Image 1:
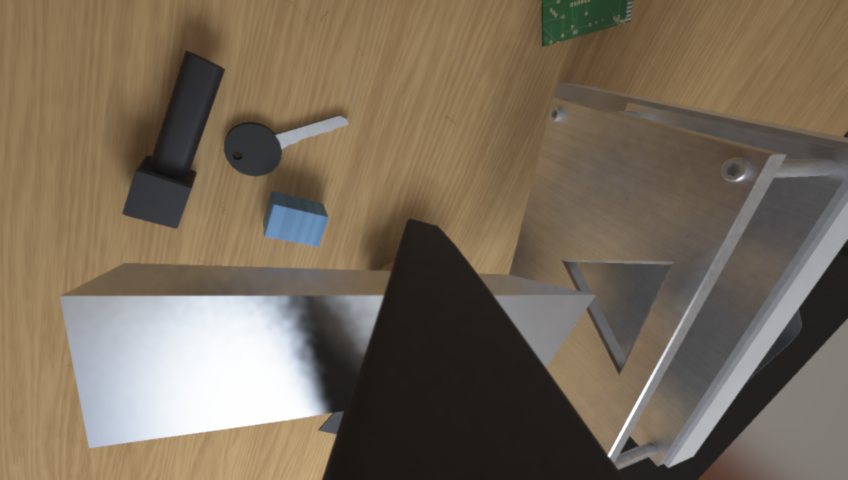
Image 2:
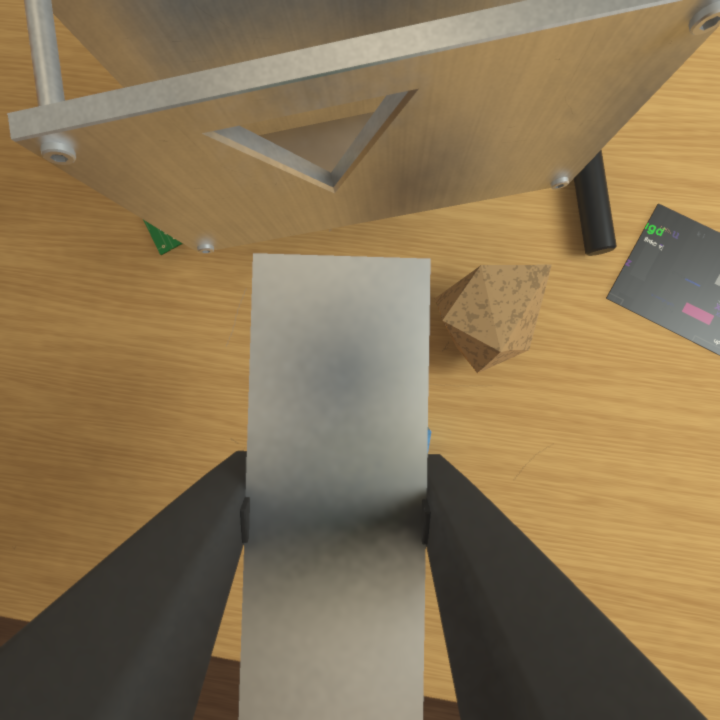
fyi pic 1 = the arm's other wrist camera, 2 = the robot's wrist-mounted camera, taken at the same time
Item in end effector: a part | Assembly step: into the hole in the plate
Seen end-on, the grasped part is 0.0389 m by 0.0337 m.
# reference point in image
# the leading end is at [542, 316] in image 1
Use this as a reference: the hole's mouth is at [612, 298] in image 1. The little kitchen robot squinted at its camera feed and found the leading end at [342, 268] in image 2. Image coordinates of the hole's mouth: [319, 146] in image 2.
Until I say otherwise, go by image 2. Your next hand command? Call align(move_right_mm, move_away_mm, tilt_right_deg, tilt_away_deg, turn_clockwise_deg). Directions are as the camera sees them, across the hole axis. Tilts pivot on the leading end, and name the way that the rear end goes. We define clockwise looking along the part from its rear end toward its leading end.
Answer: align(-1.0, 1.0, 10, 0, -6)
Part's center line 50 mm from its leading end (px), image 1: [404, 322]
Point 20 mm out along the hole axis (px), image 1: [569, 307]
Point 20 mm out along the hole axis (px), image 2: [331, 223]
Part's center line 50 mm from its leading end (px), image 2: [338, 473]
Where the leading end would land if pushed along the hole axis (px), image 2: [322, 143]
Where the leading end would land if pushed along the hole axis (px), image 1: [613, 302]
